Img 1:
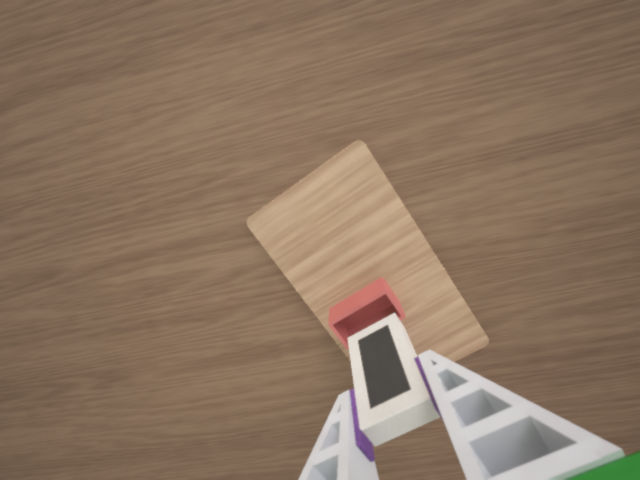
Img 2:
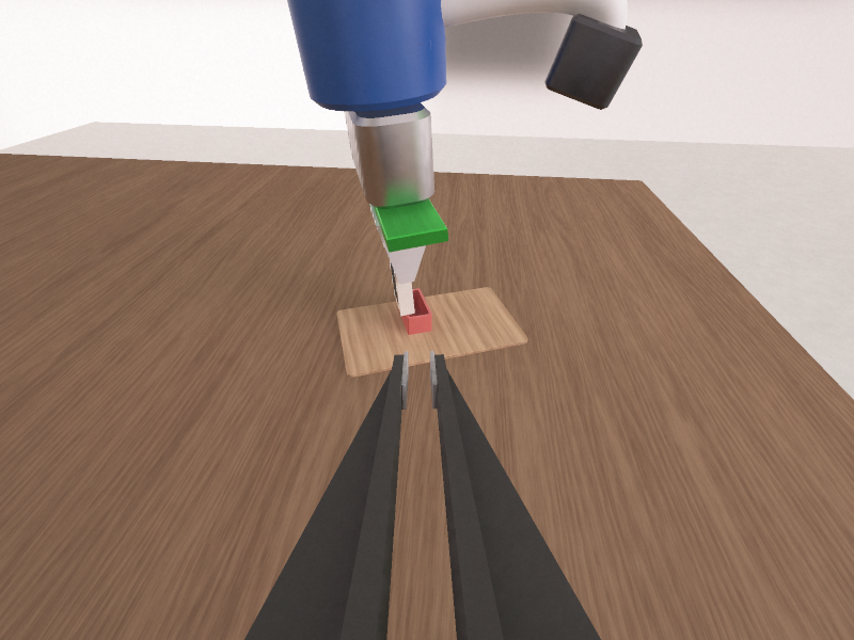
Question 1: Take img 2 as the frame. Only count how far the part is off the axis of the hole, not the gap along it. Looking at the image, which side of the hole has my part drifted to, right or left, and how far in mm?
Left, 6.1 mm
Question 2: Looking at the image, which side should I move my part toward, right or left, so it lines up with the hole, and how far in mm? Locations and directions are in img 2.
Right, 6.1 mm
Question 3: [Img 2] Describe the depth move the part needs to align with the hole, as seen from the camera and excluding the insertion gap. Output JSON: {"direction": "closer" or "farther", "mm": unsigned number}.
{"direction": "farther", "mm": 1.9}
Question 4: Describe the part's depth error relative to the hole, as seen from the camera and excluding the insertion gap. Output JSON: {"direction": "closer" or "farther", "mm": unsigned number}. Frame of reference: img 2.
{"direction": "closer", "mm": 1.9}
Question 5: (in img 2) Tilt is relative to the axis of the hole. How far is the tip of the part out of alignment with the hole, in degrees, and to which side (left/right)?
5 degrees, right
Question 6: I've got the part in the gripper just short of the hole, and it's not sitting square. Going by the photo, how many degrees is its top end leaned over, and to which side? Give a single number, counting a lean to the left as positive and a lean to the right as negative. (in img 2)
5°
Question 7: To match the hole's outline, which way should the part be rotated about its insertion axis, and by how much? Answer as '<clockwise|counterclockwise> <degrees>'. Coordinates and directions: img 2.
counterclockwise 2
